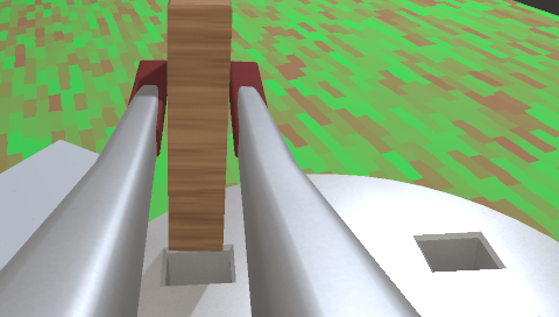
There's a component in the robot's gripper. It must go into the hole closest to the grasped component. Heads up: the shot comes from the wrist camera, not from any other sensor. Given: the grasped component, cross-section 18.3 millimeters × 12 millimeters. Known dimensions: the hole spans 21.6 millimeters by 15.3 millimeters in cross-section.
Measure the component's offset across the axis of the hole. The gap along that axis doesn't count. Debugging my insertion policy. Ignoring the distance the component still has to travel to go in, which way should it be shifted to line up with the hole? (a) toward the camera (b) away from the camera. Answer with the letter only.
a

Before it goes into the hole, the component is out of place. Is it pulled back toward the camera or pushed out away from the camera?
Pushed out

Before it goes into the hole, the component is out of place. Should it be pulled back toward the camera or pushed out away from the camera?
Pulled back

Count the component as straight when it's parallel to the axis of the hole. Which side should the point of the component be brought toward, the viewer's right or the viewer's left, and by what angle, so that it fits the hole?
The viewer's right, 4°

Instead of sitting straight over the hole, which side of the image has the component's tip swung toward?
Left

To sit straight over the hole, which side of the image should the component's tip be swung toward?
Right
